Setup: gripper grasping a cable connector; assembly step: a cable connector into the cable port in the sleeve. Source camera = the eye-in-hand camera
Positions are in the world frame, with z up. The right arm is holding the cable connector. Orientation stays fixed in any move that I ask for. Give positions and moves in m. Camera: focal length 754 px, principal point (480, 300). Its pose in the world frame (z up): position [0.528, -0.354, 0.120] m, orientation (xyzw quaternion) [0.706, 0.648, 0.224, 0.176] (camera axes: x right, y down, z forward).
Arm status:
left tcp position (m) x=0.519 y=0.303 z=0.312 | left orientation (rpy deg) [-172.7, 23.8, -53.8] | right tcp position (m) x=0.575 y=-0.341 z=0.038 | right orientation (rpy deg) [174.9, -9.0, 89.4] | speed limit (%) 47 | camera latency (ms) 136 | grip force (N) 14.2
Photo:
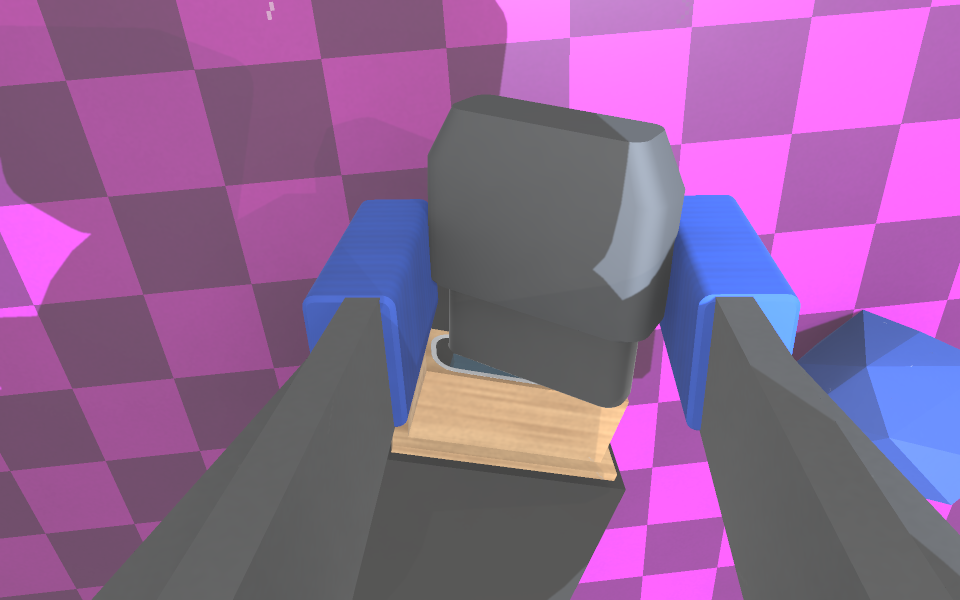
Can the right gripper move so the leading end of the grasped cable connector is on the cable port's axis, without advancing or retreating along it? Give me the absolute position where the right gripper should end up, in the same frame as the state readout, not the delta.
x=0.575 y=-0.341 z=0.033
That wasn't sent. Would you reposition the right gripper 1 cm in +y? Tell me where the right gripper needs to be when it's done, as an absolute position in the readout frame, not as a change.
x=0.575 y=-0.331 z=0.038
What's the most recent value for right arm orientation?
[174.9, -9.0, 89.4]
